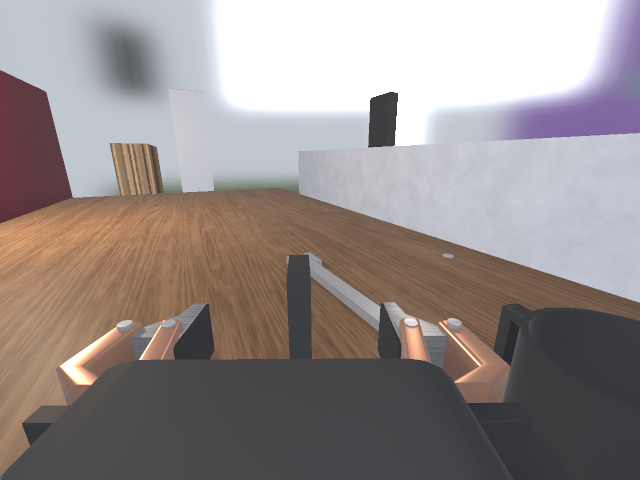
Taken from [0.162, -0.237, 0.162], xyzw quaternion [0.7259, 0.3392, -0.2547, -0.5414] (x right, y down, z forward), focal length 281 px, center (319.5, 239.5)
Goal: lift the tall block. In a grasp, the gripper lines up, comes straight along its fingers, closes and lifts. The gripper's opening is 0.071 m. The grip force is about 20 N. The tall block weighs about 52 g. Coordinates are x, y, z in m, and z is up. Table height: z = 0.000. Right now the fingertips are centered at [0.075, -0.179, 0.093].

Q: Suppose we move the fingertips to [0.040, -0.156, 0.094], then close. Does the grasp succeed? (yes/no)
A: no

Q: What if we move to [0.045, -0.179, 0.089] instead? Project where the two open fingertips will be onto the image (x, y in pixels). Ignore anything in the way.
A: [191, 307] and [331, 306]

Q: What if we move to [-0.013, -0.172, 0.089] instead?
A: [175, 270] and [281, 269]

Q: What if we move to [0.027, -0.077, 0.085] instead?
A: [321, 260] and [412, 260]

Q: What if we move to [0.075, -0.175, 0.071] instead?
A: [225, 365] and [381, 364]

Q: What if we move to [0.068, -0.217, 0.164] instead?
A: [40, 150] and [287, 150]

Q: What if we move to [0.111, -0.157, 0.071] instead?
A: [304, 394] and [481, 393]

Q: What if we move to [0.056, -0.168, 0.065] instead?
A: [226, 349] and [360, 348]

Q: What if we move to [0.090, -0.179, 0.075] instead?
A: [230, 381] and [405, 380]
